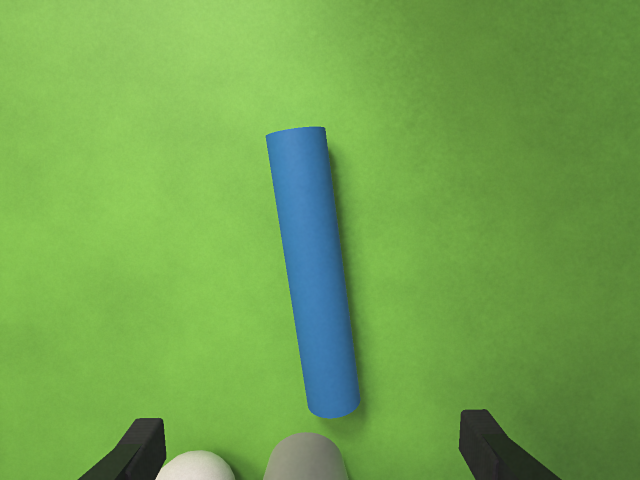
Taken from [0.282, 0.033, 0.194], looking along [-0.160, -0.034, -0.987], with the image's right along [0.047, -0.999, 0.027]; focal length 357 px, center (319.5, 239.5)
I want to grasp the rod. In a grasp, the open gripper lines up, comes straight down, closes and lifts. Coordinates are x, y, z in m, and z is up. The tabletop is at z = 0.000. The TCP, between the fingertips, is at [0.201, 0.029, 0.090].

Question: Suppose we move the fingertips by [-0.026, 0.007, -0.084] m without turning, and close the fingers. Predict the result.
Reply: It's held firmly, and lifts cleanly.

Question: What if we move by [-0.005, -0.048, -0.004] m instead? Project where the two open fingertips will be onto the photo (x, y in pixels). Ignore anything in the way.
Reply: [314, 446] and [589, 438]

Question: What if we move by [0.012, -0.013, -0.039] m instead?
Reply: [233, 349] and [454, 344]

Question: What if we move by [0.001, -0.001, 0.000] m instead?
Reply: [169, 436] and [463, 428]
